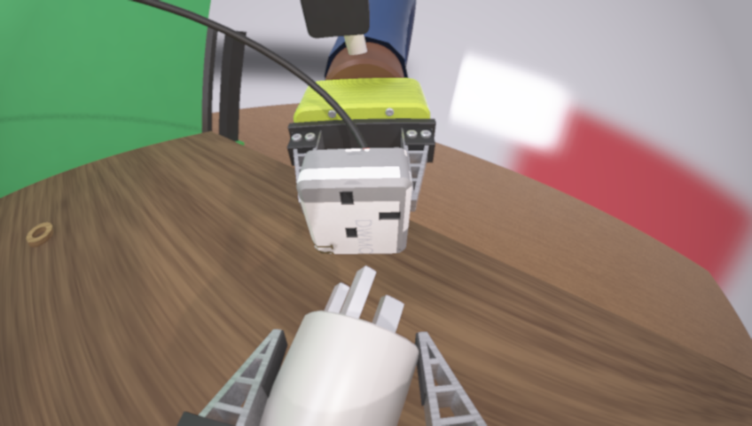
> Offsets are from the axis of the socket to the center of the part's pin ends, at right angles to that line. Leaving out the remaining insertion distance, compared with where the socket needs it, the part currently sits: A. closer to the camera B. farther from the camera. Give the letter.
B

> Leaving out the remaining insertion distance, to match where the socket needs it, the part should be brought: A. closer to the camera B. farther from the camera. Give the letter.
A

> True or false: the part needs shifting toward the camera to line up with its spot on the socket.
True

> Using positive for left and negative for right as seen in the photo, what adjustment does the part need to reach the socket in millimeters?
+1.7 mm

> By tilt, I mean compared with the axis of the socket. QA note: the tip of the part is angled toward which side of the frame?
Right

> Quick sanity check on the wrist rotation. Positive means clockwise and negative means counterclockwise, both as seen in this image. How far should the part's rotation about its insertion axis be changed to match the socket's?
-30°

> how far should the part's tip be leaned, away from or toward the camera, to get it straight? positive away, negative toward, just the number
+3°
